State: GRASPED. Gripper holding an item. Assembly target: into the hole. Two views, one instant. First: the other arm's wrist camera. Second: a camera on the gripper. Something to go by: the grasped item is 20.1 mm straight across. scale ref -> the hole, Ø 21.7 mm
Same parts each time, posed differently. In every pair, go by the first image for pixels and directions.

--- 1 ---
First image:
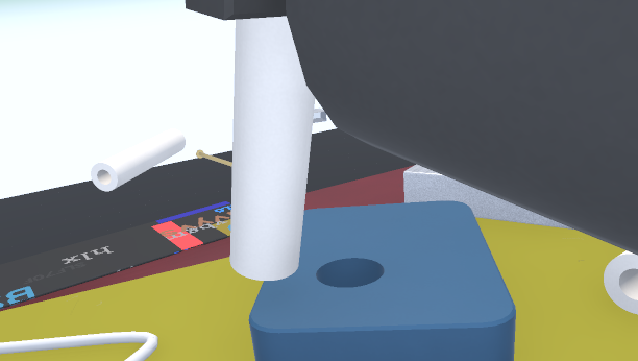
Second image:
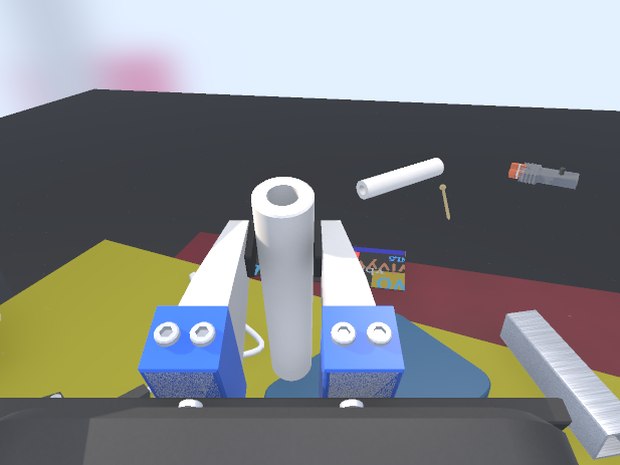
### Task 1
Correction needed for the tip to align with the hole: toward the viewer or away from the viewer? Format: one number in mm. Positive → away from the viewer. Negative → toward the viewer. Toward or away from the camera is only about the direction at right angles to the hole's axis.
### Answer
10.4
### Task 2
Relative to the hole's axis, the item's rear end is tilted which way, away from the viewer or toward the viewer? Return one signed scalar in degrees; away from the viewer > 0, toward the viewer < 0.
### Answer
-9
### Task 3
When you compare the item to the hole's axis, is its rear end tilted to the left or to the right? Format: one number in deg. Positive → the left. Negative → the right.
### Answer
-11
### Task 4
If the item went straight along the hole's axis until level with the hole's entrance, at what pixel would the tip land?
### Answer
[269, 295]

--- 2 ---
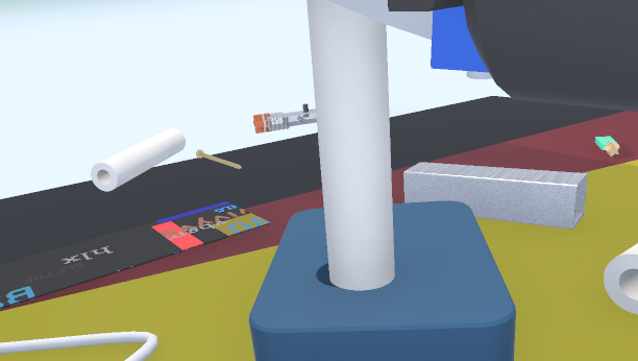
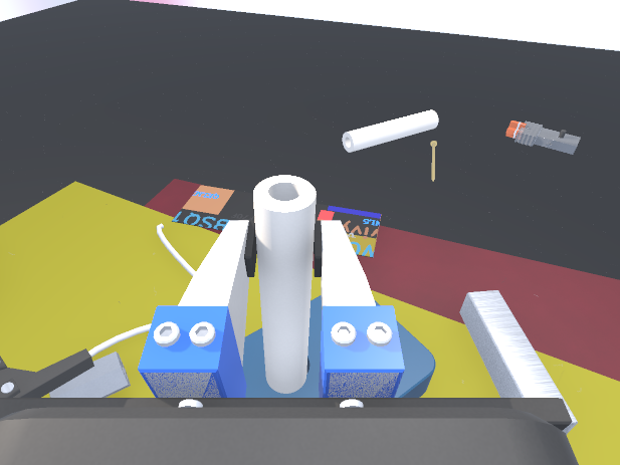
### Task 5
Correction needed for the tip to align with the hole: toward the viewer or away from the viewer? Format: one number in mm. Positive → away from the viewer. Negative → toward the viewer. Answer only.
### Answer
4.2
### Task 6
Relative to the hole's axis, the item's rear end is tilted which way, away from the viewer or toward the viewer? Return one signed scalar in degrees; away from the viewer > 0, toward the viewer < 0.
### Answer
1
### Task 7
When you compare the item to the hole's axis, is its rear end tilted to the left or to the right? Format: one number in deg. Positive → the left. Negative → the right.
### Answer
-1
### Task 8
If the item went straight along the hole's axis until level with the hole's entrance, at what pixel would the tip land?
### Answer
[362, 276]

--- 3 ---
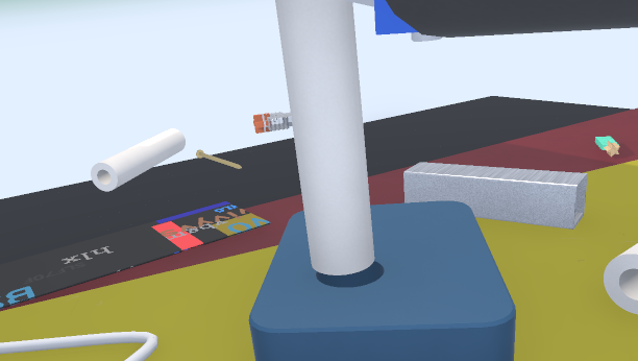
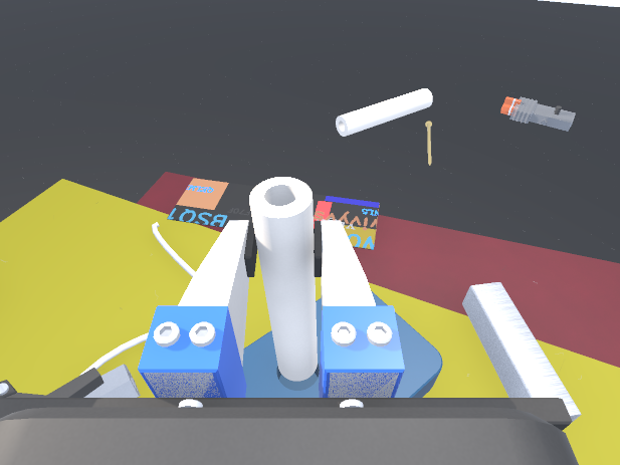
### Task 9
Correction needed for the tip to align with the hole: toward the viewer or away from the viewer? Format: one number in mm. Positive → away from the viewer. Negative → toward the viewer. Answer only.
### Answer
-1.6
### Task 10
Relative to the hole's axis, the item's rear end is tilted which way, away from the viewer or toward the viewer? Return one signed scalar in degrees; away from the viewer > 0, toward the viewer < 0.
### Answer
-1
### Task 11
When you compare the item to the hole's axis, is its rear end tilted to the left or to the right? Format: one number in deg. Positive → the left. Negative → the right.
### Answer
1
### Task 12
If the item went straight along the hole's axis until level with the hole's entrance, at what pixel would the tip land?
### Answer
[343, 270]

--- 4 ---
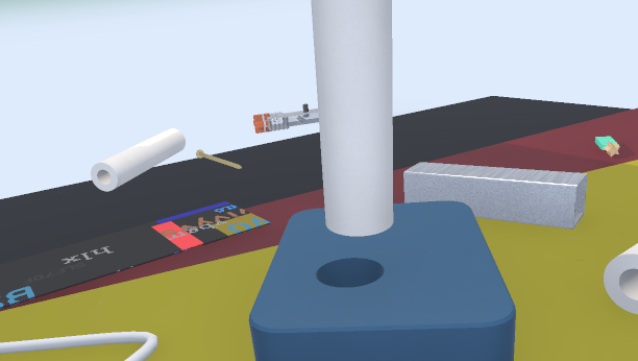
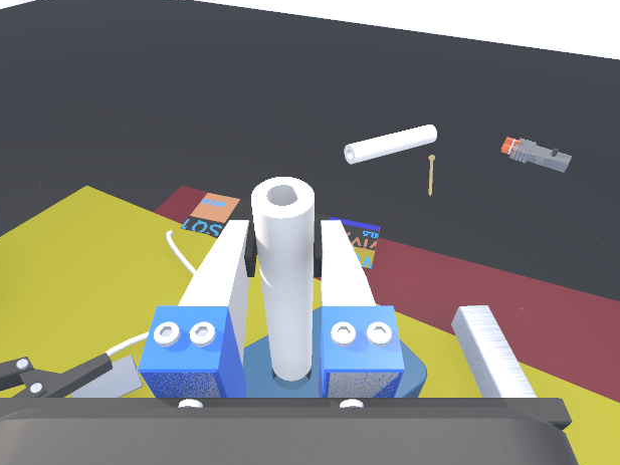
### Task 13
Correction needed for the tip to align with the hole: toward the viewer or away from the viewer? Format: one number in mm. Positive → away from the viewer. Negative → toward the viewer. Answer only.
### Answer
3.4
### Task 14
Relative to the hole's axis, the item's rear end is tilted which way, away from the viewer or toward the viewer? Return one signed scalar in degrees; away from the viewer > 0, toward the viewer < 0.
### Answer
-4
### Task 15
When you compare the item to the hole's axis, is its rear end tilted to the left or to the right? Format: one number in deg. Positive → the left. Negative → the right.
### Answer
-2
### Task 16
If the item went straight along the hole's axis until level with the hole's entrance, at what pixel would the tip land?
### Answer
[363, 275]

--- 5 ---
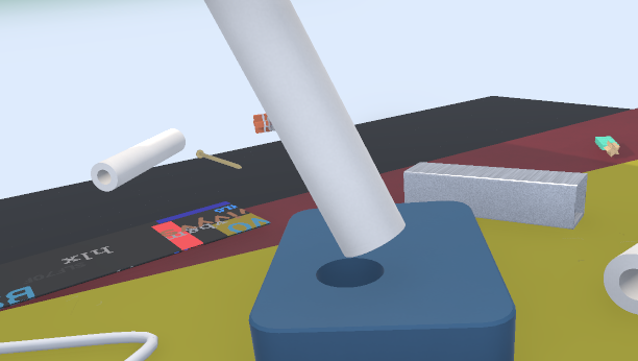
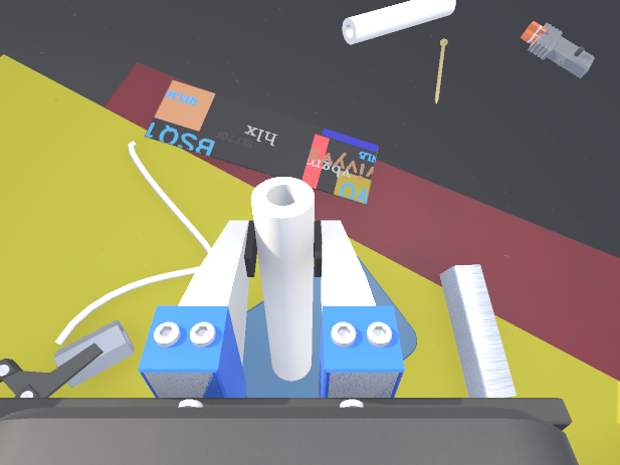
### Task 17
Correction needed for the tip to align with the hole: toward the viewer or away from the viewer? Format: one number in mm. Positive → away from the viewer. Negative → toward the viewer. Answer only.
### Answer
7.6
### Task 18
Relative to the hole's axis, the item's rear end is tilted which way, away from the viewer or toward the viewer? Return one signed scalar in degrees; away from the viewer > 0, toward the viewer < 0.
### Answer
7
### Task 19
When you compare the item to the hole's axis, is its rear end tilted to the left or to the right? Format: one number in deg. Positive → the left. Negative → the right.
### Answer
23
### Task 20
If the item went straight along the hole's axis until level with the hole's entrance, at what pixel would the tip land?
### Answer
[376, 280]

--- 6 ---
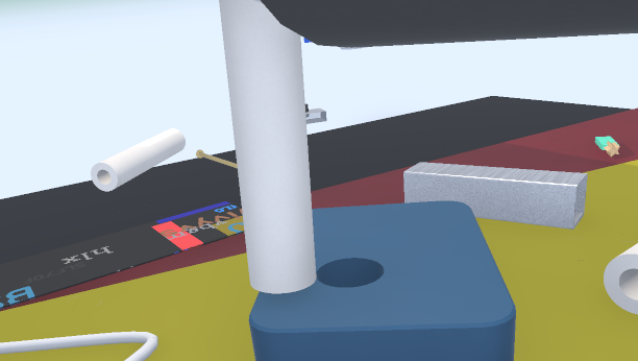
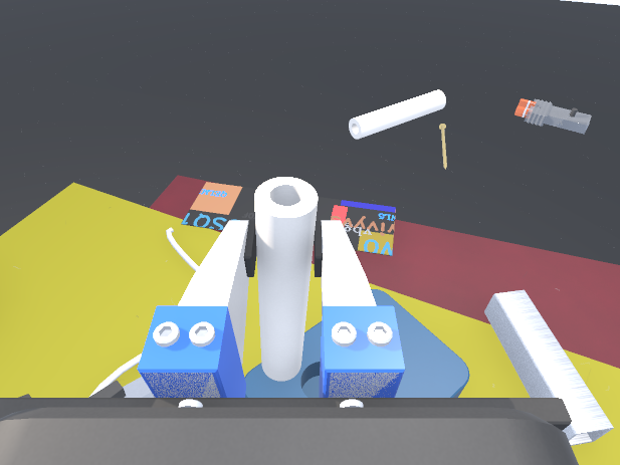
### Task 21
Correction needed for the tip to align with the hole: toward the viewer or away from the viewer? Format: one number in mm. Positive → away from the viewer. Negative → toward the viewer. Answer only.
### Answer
7.9
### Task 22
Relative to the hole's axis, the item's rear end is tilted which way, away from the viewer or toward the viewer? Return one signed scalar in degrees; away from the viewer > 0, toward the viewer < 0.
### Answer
2
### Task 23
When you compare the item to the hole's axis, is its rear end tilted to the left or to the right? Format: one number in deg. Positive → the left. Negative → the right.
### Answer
-2
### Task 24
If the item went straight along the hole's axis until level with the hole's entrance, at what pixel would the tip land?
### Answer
[284, 290]
